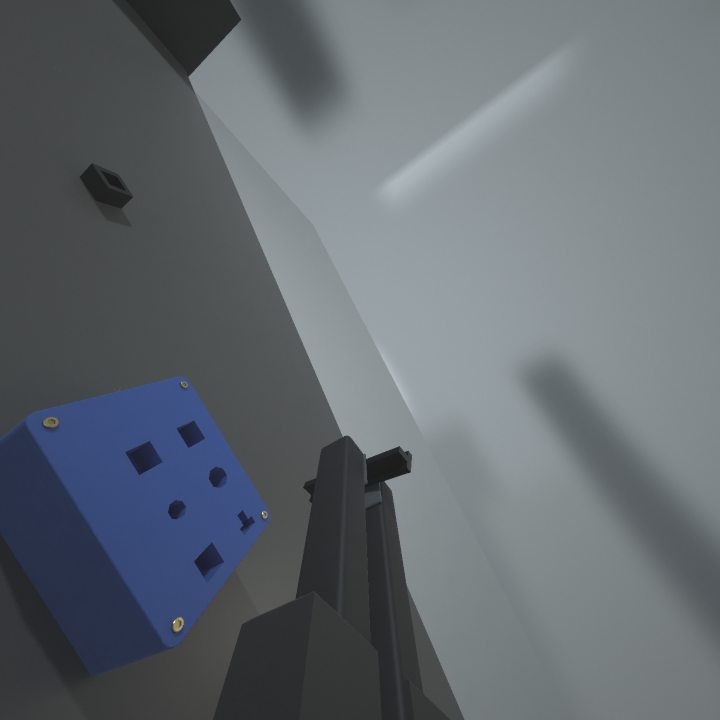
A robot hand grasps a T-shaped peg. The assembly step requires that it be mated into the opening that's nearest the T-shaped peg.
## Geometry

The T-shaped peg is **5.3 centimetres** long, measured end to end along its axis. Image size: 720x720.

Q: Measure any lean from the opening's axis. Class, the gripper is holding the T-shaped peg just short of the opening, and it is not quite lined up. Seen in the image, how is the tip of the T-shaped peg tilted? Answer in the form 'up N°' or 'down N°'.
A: up 4°
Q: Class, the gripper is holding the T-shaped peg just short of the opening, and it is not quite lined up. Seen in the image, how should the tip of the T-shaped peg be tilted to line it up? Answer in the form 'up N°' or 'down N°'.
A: down 4°
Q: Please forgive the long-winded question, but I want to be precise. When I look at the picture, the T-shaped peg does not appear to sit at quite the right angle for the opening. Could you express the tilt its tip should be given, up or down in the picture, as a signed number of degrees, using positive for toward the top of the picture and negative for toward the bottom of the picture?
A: -4°
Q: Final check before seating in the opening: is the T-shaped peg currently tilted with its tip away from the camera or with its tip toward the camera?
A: It is tilted with its tip 11° away from the camera.
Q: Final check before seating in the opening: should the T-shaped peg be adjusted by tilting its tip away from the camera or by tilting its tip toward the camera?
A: It should be adjusted by tilting its tip 11° toward the camera.
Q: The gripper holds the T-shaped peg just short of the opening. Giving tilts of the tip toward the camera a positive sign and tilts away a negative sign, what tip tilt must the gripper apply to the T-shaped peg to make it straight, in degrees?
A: +11°
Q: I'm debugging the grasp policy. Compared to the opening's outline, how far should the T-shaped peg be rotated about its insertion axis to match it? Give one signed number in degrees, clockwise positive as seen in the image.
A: 17°
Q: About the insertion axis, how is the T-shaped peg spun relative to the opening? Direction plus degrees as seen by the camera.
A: CCW 17°
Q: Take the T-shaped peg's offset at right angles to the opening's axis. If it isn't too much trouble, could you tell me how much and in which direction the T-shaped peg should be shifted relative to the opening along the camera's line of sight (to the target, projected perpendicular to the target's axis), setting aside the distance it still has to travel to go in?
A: 1.6 mm away from the camera
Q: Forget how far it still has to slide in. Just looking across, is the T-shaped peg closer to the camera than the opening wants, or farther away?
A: closer
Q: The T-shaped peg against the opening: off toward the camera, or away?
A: toward the camera
